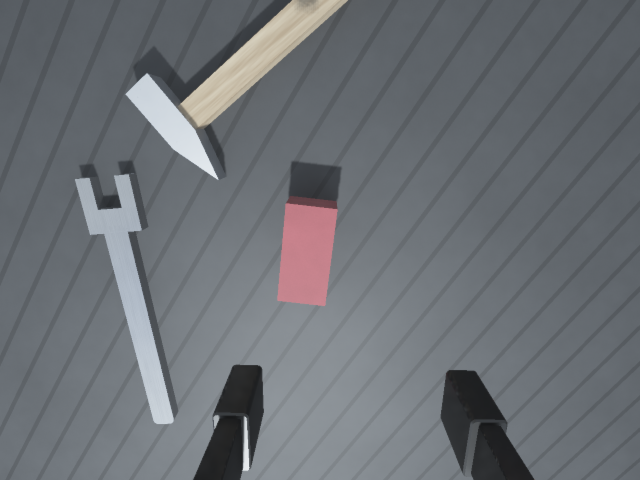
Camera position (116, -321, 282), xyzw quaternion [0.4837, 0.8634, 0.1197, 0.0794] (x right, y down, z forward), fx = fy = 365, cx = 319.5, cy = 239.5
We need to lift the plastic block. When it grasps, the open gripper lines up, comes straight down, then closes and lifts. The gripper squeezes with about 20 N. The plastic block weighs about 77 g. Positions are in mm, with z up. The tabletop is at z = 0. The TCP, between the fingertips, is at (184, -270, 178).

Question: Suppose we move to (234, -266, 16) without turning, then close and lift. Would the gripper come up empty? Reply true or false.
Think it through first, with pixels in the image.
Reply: Open fingertips: (272, 299) and (348, 301)
Their height above the table: 16 mm
Way in: clear.
The fingers overlap it by 15 mm from their tips.
Width at the pads: 35 mm
Once gripped, the pads press on it head-on.
Weight: about 77 g
Center of mass: (307, 250), 37 mm horizontally from the middle of where it's gripped
The pads can hold that.
Answer: false
